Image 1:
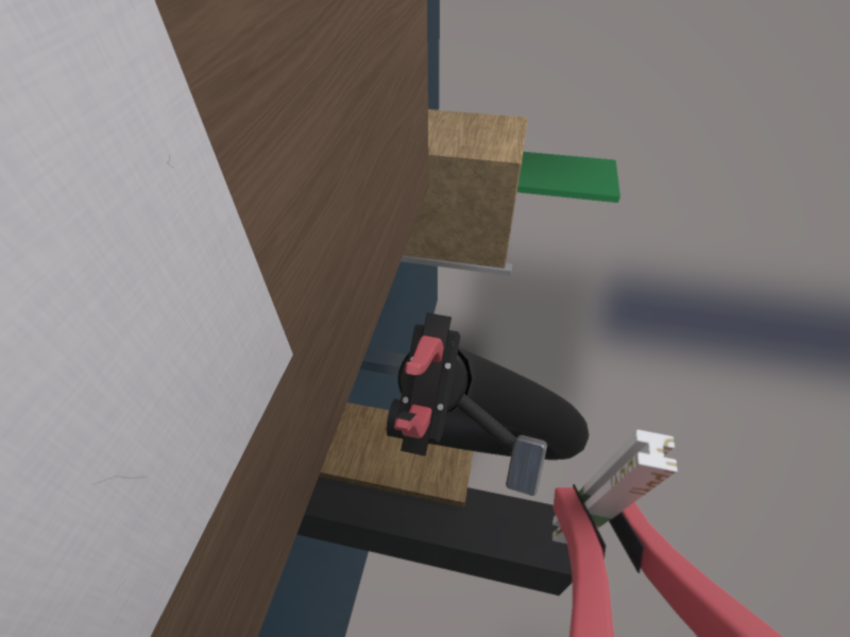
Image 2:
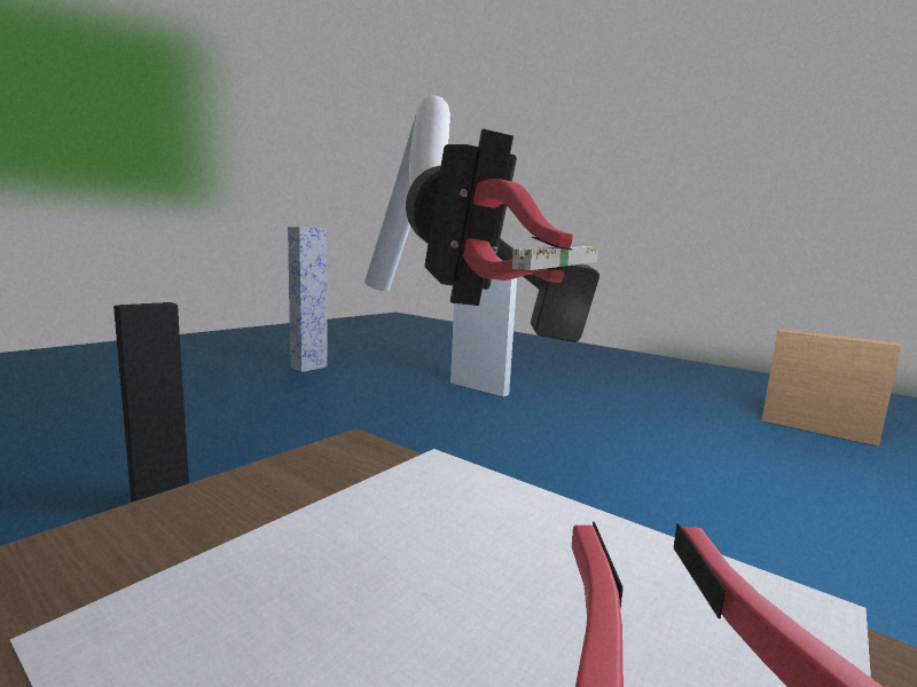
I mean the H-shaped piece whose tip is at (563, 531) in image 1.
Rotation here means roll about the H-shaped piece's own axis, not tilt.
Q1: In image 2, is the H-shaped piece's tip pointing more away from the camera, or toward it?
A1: toward

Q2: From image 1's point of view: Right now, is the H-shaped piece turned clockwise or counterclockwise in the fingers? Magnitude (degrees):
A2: 11° clockwise
